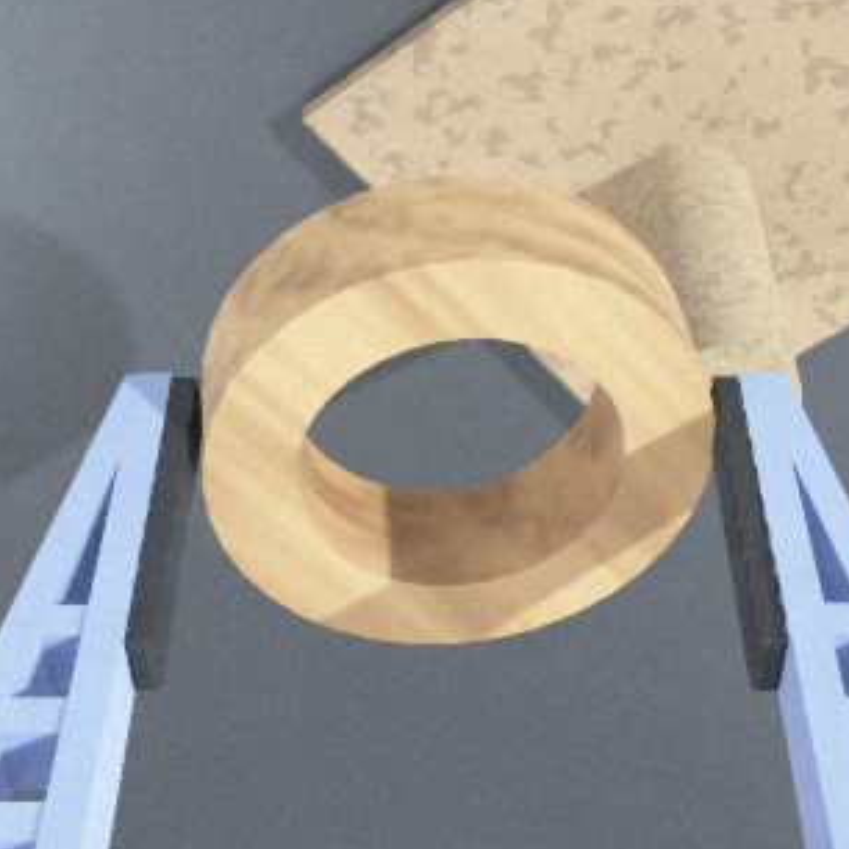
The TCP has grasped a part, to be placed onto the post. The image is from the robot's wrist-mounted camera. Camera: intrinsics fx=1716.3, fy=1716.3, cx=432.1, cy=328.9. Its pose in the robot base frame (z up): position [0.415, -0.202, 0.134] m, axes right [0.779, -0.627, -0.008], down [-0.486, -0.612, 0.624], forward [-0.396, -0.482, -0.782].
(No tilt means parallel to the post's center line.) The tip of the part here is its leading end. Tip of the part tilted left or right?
Left
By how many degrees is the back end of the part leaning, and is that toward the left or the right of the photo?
7°, toward the right.
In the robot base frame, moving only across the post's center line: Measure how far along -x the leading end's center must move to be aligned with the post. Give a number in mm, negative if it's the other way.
-10.9
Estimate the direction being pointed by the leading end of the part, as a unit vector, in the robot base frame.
[-0.10, 0.07, -0.99]
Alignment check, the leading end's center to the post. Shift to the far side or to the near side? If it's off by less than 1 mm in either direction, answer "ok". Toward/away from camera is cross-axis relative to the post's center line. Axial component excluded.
Far side
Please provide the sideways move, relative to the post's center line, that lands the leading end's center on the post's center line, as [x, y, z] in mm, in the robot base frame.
[10.9, -21.7, 0.0]
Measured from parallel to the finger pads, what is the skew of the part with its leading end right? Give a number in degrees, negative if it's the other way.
-7
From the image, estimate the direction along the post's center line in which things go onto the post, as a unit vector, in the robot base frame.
[0.00, 0.00, -1.00]
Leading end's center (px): x=445, y=376
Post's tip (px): x=726, y=404
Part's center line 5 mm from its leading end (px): x=453, y=422
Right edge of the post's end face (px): x=802, y=397
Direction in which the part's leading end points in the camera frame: [-0.11, -0.61, 0.78]
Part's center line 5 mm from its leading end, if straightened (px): x=445, y=423
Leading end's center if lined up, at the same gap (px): x=741, y=480
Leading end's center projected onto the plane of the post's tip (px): x=445, y=301
